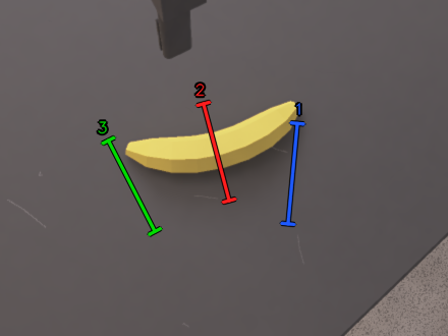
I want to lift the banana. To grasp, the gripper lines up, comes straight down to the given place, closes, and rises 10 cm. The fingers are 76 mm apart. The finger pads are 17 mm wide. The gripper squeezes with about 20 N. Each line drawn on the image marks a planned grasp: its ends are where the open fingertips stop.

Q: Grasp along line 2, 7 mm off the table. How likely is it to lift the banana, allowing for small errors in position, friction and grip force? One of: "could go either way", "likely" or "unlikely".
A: likely
